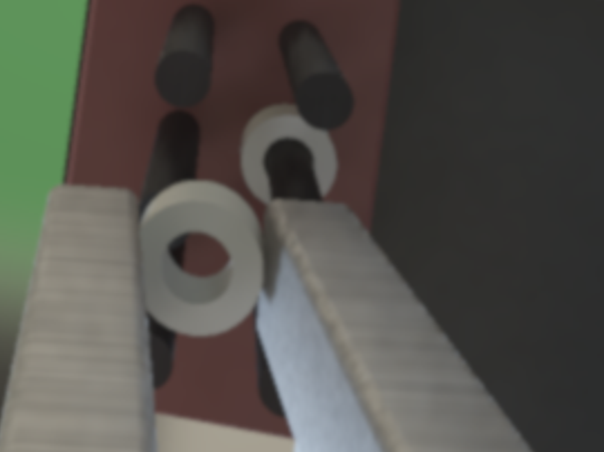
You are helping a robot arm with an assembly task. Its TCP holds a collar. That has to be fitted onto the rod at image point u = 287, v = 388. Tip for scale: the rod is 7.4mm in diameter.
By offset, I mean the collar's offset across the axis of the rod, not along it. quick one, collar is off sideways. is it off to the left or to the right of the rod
to the left
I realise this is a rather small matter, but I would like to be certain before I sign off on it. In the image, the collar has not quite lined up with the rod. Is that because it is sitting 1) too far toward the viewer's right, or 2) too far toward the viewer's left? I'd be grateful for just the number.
2
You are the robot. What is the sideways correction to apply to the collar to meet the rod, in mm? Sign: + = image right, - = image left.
+10 mm
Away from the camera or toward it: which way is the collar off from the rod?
toward
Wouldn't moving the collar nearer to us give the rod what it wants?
No
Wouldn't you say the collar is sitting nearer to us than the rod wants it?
Yes
